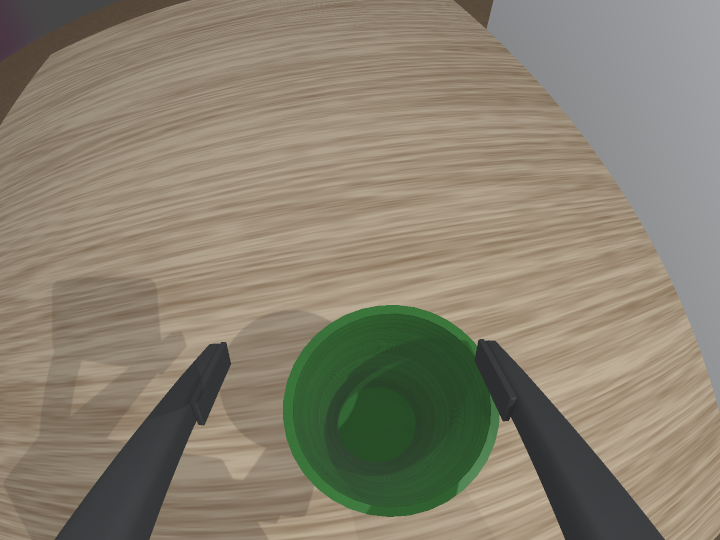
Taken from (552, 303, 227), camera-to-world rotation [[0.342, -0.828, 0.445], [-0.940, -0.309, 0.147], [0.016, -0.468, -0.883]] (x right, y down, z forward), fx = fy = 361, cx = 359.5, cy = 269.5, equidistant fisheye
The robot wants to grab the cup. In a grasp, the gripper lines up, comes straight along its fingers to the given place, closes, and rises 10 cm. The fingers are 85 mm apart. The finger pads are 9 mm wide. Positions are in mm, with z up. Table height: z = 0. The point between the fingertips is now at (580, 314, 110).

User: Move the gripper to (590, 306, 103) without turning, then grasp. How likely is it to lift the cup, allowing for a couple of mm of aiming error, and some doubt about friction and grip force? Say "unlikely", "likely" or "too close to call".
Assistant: too close to call

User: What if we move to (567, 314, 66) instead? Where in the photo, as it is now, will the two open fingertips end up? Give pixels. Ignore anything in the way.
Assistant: (248, 403) and (438, 401)

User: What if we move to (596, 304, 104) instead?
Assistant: (278, 328) and (505, 323)

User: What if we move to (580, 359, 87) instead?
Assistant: (165, 327) and (355, 331)

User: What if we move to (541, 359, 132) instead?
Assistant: (59, 380) and (303, 407)

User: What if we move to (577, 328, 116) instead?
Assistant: (187, 341) and (440, 341)

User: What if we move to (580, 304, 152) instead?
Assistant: (211, 323) and (563, 315)

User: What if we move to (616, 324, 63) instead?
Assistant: (275, 305) and (445, 303)
